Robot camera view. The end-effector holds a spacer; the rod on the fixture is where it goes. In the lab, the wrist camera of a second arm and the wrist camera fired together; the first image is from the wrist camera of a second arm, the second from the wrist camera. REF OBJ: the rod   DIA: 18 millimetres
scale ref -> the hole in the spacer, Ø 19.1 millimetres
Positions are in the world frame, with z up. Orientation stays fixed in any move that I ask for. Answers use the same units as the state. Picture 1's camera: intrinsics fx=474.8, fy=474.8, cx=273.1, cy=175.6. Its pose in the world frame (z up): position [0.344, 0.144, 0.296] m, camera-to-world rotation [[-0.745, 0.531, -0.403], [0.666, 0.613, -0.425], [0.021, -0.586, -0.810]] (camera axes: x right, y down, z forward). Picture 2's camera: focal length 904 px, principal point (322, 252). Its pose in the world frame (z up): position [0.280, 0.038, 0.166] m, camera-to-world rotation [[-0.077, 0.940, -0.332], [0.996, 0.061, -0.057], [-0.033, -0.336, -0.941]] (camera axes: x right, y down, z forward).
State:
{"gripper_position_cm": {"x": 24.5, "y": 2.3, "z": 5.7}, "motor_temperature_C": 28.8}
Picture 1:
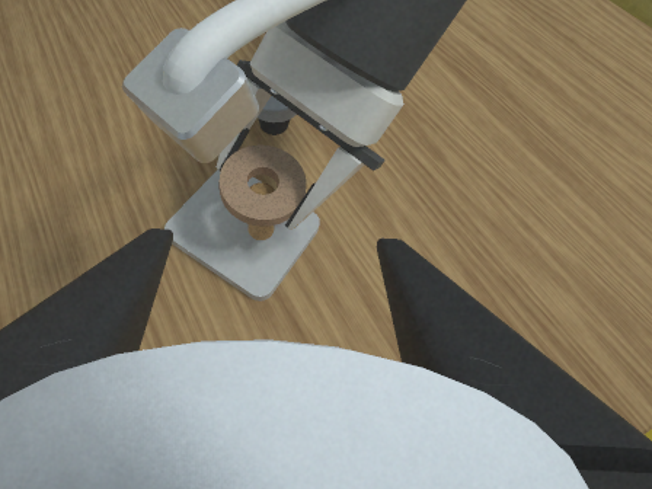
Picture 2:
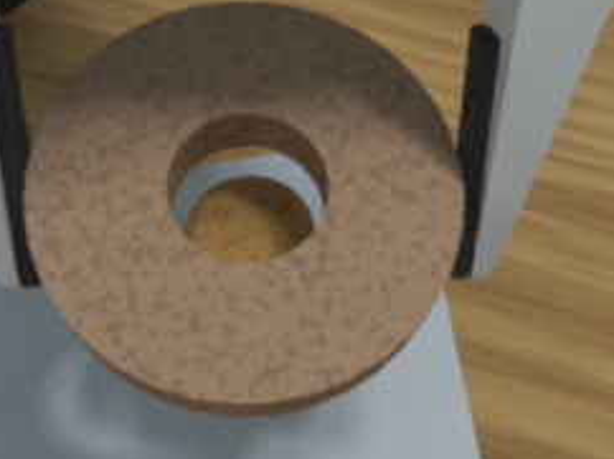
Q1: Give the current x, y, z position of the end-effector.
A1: {"x": 24.5, "y": 2.3, "z": 5.7}
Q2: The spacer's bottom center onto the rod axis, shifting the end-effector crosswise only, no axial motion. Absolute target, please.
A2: {"x": 24.5, "y": 2.2, "z": 5.7}
